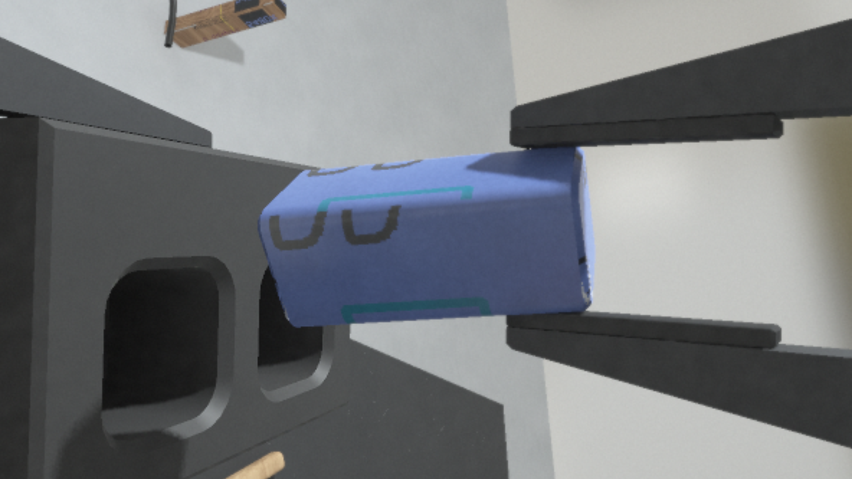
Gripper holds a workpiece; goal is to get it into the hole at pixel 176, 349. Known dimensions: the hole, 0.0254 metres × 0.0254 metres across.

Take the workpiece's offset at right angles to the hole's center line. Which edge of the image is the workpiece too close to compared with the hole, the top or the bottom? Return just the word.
top
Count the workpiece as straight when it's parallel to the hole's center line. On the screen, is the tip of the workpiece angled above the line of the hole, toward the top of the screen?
No
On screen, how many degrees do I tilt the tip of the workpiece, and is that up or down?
5.7°, up
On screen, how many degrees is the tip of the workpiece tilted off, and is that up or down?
5.7°, down
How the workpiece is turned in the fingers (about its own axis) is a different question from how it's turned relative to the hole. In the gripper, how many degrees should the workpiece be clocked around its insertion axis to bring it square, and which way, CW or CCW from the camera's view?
26.8° CW
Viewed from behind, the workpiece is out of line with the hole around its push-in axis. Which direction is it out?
Counterclockwise
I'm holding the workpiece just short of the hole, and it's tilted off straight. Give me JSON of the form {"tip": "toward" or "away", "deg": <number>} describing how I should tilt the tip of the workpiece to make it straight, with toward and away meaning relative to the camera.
{"tip": "away", "deg": 3.7}
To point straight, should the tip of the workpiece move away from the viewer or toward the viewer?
away
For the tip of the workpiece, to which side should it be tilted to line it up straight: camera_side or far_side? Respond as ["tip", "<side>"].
["tip", "far_side"]
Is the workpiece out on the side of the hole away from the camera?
No
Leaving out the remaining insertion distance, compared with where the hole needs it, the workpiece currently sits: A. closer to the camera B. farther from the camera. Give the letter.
A
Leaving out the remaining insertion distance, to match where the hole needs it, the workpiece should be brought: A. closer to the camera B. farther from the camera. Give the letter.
B
